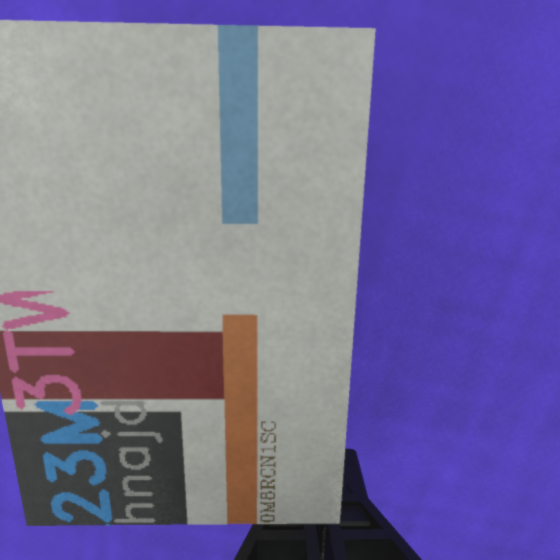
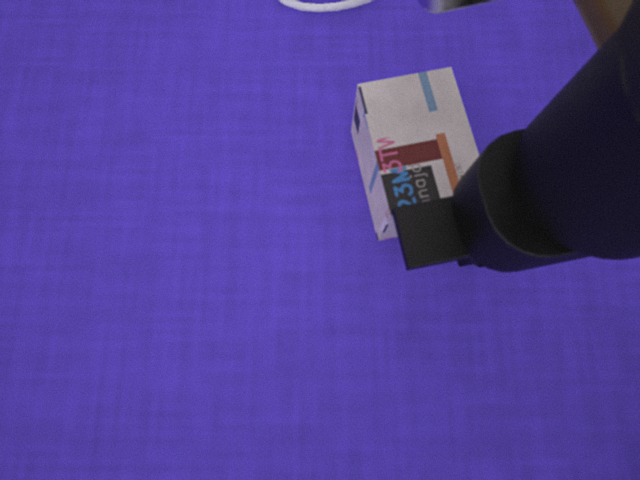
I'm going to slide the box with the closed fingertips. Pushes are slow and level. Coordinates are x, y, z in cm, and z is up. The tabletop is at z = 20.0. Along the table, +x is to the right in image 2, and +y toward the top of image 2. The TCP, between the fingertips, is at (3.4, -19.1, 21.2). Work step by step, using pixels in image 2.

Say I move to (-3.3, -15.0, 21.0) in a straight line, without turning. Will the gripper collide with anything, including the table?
Path of the gripper's tip: (475, 252) to (336, 175)
Height above the table: 1.2 cm to 1.0 cm
After 1.3 cm, a finger hits the box at (434, 206).
Answer: Yes
